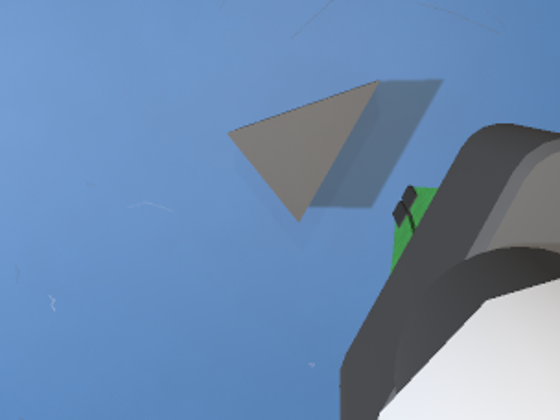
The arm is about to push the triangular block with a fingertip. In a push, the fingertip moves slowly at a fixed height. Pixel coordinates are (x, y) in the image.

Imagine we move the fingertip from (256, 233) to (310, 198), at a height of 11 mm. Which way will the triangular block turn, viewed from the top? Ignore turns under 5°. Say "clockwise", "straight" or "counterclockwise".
counterclockwise

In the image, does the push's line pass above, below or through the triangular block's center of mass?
Below it

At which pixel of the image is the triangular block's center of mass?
(304, 141)

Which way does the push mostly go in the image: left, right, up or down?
right
